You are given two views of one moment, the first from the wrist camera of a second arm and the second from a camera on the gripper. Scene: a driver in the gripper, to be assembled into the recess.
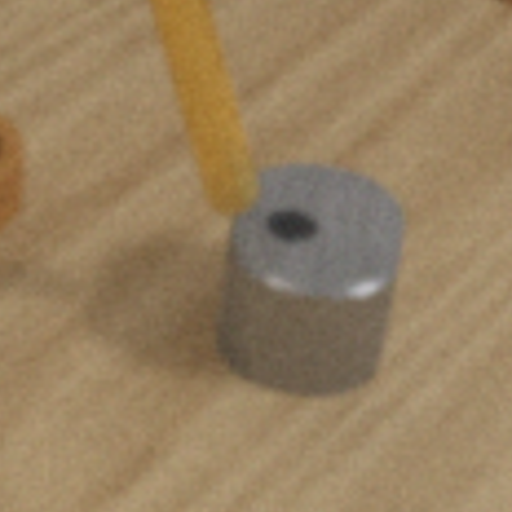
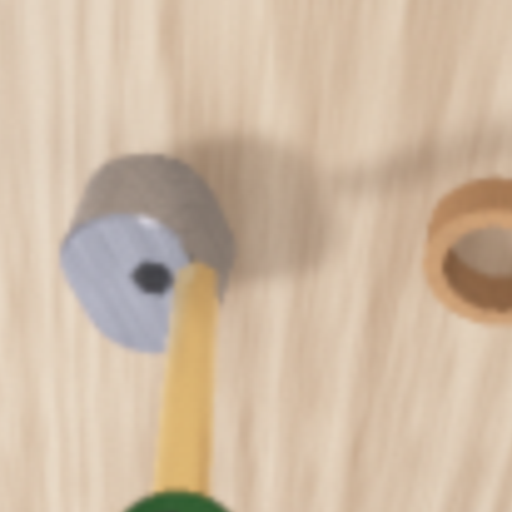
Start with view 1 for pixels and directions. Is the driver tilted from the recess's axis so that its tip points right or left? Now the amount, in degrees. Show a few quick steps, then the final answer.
Tip at (234, 199)
30 mm back along its center line: (192, 47)
If it were straight, that would be at (257, 22)
The difference has a component of 60.6 px left
At about 7.26 px/mm, that's 60.6 / 7.26 = 8.3 mm
Its back end leans asin(8.3 / 30) = 16° that way, so its tip points right
Answer: Right, 16°
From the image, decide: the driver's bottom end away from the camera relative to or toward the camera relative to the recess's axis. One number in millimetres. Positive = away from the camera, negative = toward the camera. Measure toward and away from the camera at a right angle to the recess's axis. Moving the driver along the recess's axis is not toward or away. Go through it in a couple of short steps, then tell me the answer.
View 1: tip at (234, 199), recess at (291, 225)
View 2: tip at (196, 280), recess at (152, 278)
Let g be the gap along the axis, d the offset away from view 1's camera, and s the offset to the right in view 1
s ≈ -8.8 mm
In view 1 it looks 2.5 mm out along the axis: 0.82 g + 0.57 d + 0.01 s = 2.5
In view 2 it looks 7.3 mm across the axis (right is positive): 0.66 d - 0.75 s = 7.3
Solving: g = 2.4 mm, d = 1.1 mm
Answer: 1.1
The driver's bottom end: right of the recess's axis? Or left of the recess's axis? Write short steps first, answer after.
Tip at (234, 199), recess at (291, 225)
Gap along the axis ≈ 2.5 mm
Pushed straight in, it lands at (232, 213)
Its miss has a component of 60.2 px left
Scale that way ≈ 6.81 px/mm
Offset = 60.2 / 6.81 = 8.8 mm
Answer: Left
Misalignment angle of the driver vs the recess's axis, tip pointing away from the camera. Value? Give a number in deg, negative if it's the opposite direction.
12
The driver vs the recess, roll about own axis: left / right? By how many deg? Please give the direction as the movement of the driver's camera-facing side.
Can't tell exactly from this view: somewhere between 28° left and 3° right. I'd look again from closer, or from another side.
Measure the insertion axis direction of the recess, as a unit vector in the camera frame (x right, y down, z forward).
[-0.08, 0.79, 0.61]
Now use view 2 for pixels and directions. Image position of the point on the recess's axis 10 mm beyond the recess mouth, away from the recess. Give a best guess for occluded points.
(140, 314)
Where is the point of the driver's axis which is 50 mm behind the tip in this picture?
(187, 411)
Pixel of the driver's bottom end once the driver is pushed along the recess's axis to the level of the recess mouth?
(199, 271)
